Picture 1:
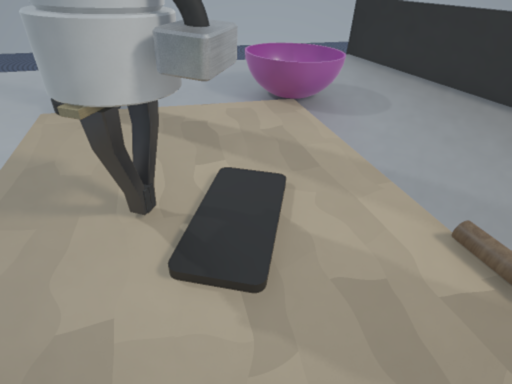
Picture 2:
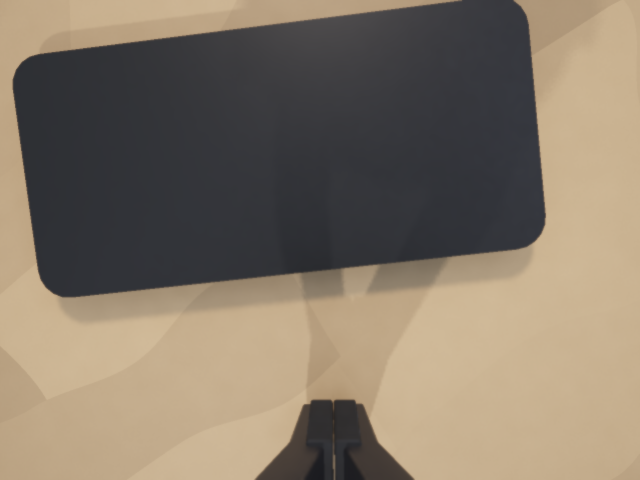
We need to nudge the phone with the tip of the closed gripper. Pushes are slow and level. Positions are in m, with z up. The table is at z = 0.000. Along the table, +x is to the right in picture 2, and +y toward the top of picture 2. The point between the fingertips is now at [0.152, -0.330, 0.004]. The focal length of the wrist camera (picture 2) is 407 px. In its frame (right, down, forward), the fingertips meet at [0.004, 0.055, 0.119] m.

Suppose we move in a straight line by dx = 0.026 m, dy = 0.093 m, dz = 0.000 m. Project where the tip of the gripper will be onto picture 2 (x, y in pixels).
[425, 106]

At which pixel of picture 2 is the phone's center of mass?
[278, 153]

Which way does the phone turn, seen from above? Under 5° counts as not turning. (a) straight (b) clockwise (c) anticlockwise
c

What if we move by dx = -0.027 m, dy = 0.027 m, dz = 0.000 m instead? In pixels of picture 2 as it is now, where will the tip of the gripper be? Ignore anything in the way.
[241, 336]

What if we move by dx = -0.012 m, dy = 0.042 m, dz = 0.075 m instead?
[224, 395]
